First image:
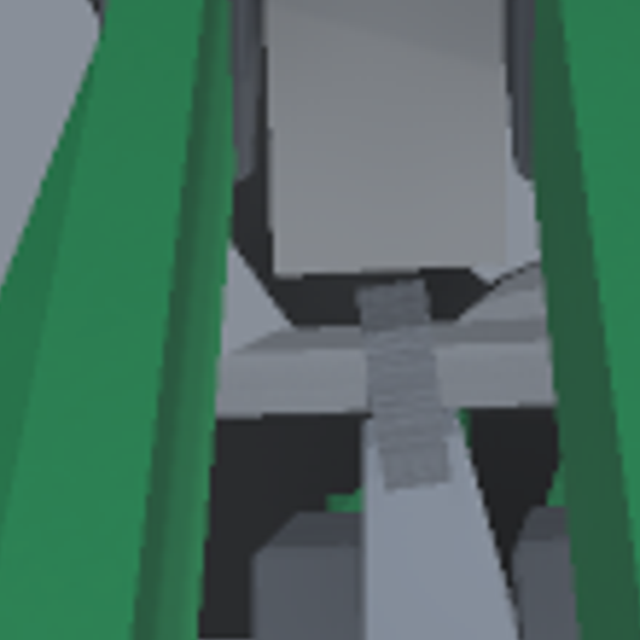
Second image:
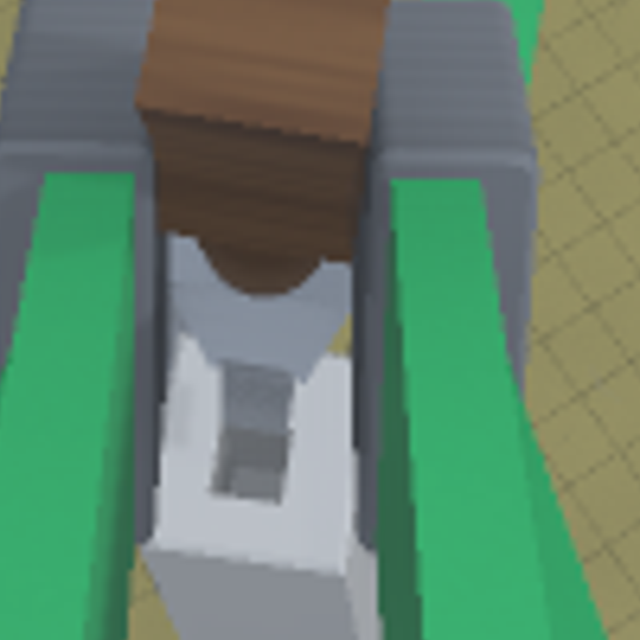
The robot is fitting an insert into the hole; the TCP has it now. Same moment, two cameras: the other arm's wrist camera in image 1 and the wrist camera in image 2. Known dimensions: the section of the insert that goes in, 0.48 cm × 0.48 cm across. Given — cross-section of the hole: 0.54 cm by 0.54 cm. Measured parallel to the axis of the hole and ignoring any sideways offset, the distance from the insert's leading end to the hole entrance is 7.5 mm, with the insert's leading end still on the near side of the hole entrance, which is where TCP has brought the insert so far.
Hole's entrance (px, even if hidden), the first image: (375, 190)
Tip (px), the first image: (393, 306)
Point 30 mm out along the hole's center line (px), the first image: (382, 553)
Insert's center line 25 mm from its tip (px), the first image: (433, 585)
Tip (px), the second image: (259, 397)
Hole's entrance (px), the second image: (250, 462)
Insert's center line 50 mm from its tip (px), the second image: (264, 155)
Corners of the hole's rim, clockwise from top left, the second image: (220, 421), (292, 431), (280, 503), (208, 493)
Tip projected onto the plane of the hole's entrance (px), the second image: (268, 432)
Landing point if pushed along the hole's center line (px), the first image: (391, 211)
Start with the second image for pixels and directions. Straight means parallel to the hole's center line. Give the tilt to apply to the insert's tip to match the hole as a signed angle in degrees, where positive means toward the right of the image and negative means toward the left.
+4°
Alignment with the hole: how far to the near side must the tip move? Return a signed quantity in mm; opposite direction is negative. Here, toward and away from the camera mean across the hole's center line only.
1.8
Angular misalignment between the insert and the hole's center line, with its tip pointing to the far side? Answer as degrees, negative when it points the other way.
6
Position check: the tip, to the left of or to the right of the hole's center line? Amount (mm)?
Right, 1.9 mm
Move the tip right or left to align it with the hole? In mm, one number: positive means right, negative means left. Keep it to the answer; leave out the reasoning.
-1.9
